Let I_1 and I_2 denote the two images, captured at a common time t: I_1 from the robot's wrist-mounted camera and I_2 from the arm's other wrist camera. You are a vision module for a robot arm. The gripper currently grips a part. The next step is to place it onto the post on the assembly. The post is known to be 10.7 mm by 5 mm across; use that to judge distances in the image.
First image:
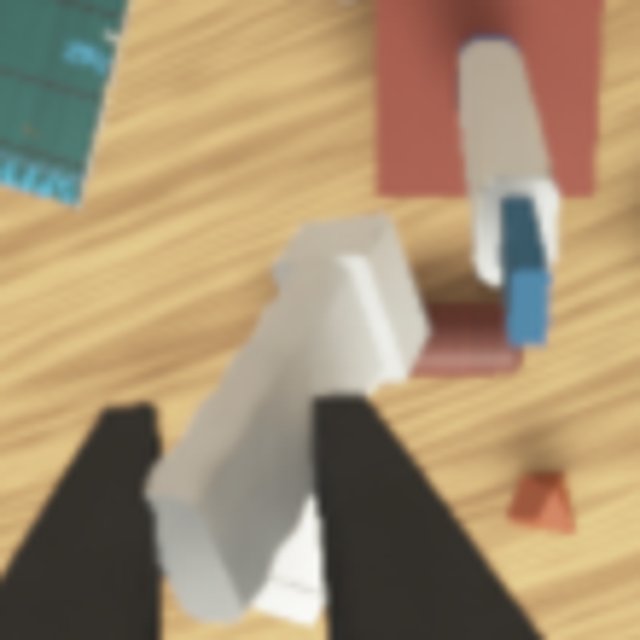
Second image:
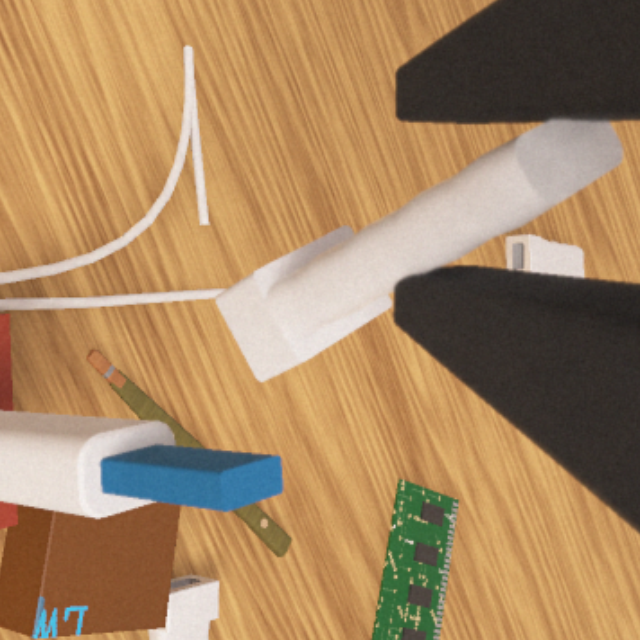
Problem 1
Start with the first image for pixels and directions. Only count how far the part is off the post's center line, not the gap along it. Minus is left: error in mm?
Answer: -20.5 mm

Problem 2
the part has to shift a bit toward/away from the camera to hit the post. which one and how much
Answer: away, 7.1 mm

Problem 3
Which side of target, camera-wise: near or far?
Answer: Near.

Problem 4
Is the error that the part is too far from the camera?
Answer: No

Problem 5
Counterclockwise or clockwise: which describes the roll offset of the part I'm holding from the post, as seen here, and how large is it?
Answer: Counterclockwise, 17°.

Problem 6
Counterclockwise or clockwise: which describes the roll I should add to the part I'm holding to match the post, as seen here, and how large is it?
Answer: Clockwise, 17°.

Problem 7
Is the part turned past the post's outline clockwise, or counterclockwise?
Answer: counterclockwise

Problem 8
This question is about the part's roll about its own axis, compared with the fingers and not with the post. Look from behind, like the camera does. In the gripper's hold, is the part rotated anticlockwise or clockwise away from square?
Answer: It's rotated anticlockwise by 18 degrees.

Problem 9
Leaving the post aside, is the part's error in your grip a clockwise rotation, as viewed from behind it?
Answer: No

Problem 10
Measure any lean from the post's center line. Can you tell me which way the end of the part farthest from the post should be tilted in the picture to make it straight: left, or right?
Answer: Right

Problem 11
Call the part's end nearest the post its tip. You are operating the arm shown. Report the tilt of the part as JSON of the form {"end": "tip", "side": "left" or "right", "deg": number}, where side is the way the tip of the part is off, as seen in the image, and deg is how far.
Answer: {"end": "tip", "side": "right", "deg": 18}

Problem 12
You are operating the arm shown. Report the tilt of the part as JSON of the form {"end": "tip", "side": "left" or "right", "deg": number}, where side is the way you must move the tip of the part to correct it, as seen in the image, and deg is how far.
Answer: {"end": "tip", "side": "left", "deg": 18}

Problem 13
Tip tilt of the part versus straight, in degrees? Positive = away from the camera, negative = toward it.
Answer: -8°

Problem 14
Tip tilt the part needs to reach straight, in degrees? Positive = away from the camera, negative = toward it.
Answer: +8°

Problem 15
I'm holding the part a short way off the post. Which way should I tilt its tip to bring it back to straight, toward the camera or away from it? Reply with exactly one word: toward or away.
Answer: away
